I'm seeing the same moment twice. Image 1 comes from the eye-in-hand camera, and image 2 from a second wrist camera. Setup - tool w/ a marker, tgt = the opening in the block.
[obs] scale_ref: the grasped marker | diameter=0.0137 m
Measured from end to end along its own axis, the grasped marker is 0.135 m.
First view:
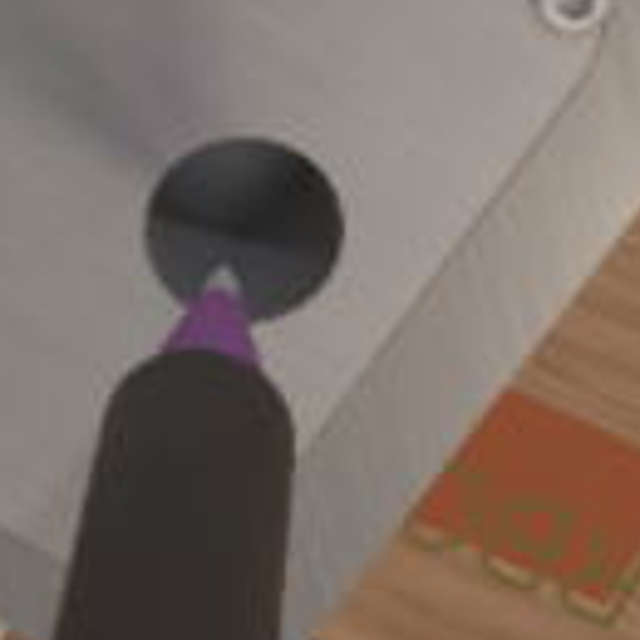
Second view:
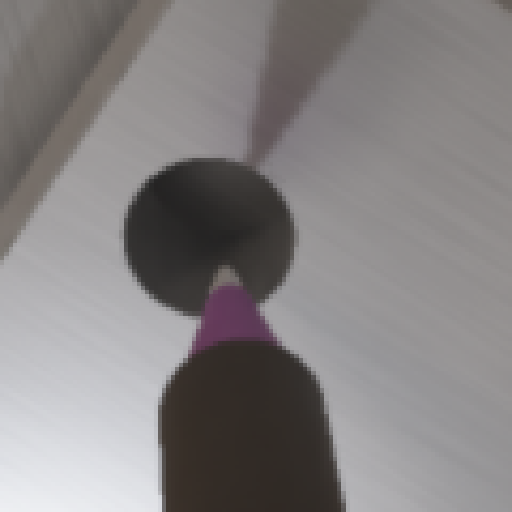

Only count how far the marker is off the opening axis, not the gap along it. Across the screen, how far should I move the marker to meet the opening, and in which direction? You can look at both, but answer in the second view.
2 mm to the left

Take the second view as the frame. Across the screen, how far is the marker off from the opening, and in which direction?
2 mm to the right

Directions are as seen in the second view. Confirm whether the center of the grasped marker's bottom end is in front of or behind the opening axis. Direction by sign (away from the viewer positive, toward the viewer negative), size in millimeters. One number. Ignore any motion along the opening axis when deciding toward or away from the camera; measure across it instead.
-1
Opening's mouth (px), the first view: (243, 231)
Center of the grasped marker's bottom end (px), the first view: (223, 274)
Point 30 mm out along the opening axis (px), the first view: (264, 382)
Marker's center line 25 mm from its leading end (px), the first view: (203, 405)
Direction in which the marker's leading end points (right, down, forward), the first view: [0.12, -0.27, 0.96]
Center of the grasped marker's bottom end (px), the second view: (225, 272)
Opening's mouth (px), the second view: (209, 238)
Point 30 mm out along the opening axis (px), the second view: (186, 368)
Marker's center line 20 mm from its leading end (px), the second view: (235, 362)
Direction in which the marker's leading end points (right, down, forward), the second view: [-0.09, -0.28, 0.96]
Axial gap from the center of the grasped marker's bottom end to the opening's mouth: 9 mm
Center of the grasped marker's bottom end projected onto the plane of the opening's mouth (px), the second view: (230, 237)
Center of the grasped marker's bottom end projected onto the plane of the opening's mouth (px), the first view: (218, 233)
